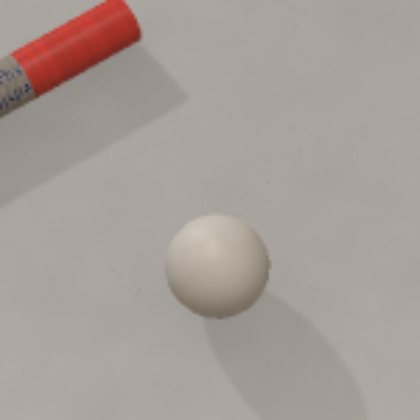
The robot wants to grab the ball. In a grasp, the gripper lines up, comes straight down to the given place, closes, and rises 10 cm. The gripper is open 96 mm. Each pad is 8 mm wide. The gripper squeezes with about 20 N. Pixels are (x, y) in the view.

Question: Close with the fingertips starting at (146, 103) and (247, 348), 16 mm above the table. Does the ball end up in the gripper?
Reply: Yes.
